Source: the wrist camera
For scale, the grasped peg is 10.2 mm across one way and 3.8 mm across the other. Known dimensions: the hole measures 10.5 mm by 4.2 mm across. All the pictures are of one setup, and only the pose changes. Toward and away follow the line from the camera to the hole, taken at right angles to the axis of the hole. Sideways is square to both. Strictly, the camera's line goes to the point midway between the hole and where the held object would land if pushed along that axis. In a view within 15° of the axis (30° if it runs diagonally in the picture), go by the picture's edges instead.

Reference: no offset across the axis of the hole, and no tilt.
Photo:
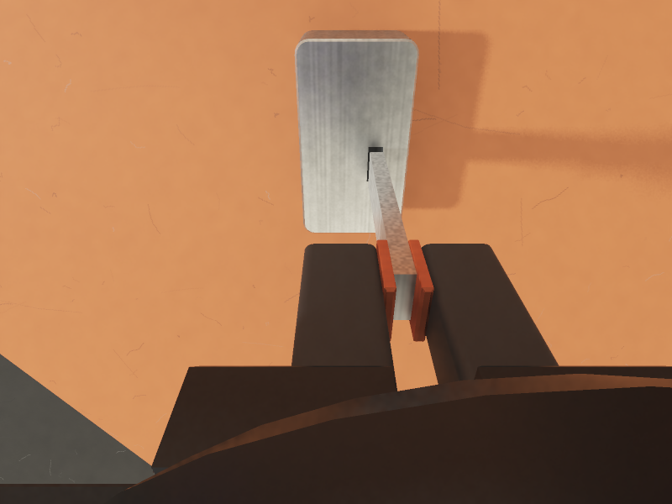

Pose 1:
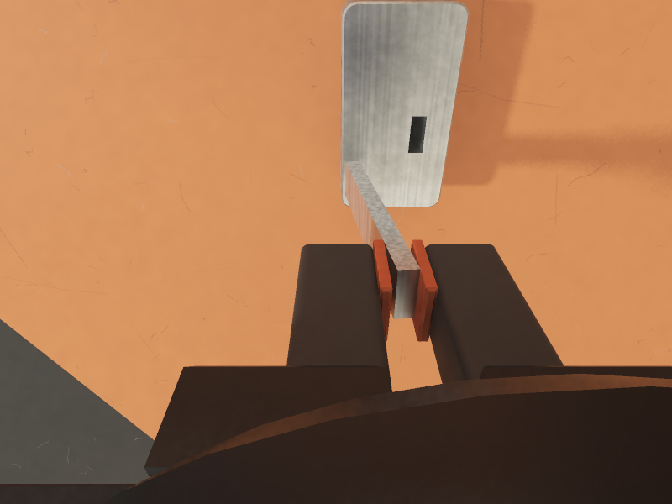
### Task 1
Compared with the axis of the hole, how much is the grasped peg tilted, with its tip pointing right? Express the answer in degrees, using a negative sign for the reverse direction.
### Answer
-8.3
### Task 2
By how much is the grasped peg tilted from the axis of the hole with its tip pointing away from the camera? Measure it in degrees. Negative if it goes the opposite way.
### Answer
1.0
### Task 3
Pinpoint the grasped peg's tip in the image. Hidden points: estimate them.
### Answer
(352, 178)

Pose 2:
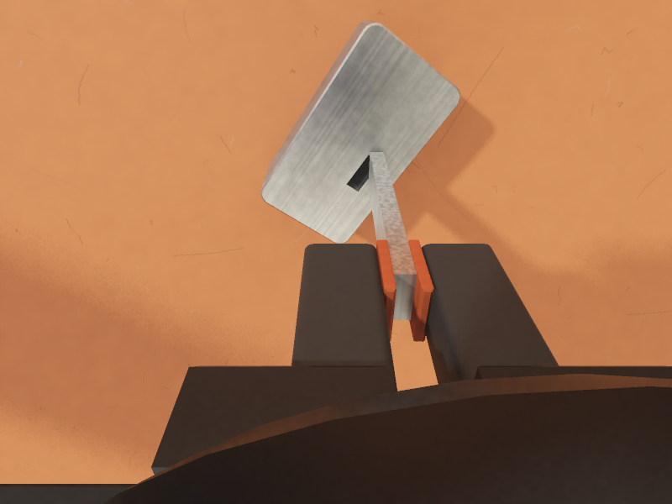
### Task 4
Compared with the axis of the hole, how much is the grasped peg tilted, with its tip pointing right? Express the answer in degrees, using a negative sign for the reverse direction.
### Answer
2.8
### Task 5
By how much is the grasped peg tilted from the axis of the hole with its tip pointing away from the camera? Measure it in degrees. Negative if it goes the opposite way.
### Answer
-2.2
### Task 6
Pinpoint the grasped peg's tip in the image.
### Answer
(375, 169)

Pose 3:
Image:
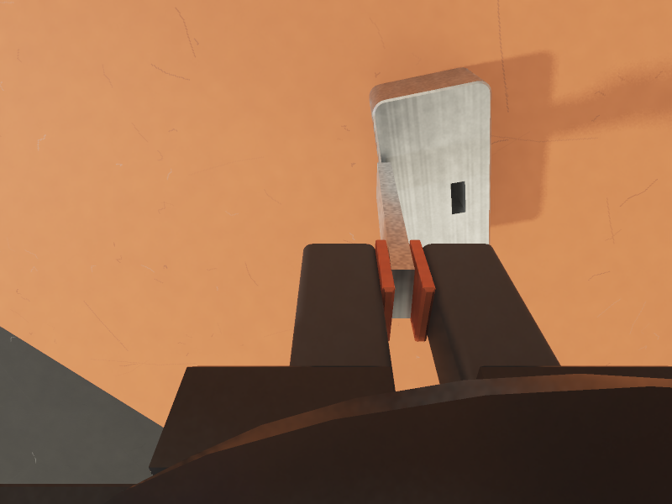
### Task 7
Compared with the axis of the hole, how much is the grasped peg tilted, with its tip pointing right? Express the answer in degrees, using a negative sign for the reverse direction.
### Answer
0.1
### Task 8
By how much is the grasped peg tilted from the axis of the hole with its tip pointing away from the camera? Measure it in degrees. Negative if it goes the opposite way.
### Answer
4.0
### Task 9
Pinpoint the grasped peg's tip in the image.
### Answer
(383, 179)

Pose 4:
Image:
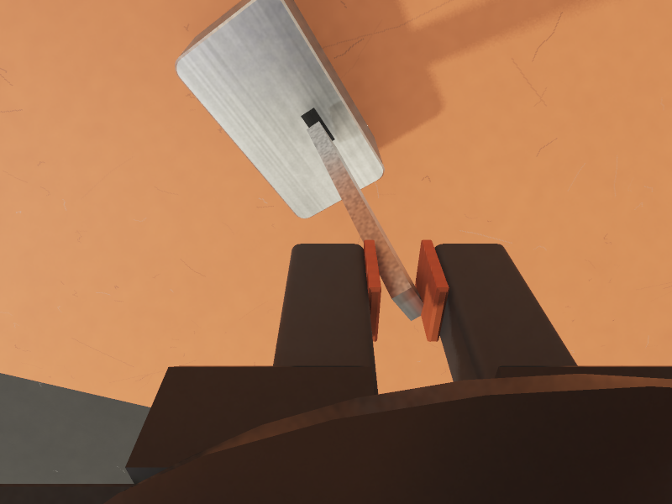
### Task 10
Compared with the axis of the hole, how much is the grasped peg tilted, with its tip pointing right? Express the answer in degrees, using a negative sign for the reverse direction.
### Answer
-13.2
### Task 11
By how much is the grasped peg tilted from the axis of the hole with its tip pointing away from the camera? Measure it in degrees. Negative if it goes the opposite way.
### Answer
-7.4
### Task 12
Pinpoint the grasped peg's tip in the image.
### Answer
(322, 139)

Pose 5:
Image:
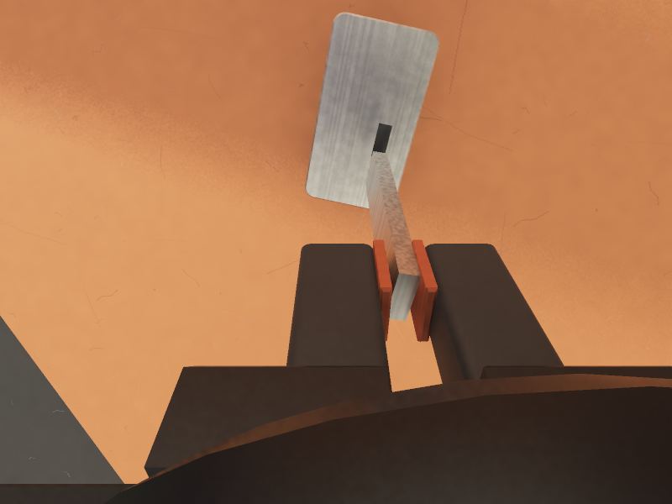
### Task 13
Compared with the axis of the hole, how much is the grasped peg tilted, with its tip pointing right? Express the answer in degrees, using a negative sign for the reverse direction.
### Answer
-3.8
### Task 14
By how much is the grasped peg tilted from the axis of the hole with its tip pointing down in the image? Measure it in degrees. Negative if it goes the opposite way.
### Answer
-6.8
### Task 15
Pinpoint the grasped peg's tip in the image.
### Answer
(375, 169)

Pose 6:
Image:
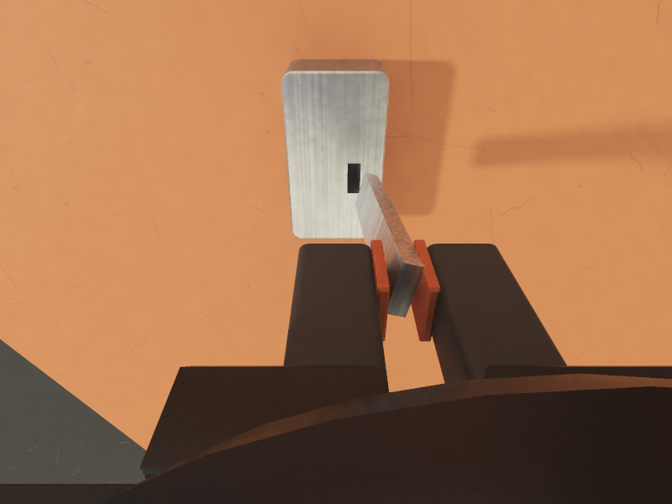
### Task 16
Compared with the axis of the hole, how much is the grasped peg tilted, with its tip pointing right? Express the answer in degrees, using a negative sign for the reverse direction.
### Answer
-3.9
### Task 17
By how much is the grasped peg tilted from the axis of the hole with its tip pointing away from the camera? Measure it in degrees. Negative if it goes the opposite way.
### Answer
7.6
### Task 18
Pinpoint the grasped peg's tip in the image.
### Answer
(366, 190)

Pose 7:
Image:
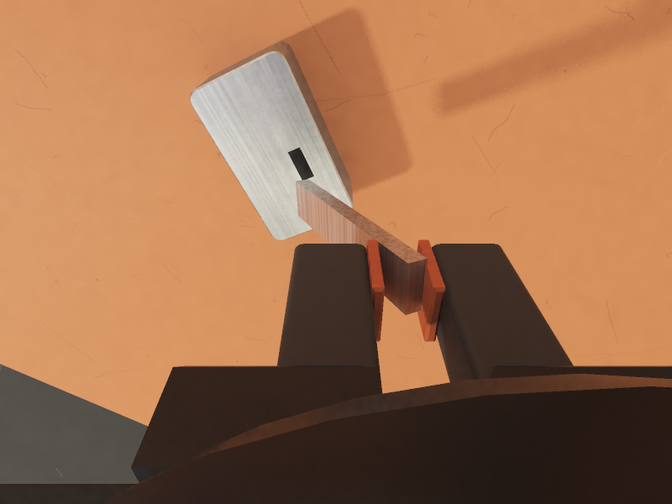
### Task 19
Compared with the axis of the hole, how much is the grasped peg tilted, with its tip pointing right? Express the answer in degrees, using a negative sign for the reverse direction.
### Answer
-22.0
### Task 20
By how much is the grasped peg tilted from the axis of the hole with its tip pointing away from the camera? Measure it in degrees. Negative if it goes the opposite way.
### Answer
14.0
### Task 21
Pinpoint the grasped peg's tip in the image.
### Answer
(303, 197)
